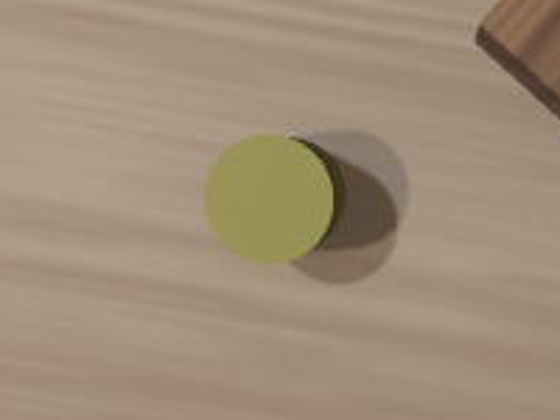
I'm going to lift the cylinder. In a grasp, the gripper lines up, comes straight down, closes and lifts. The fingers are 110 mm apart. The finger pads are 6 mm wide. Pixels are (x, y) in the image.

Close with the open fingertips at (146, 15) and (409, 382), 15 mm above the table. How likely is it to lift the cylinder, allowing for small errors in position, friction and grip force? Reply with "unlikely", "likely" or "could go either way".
likely
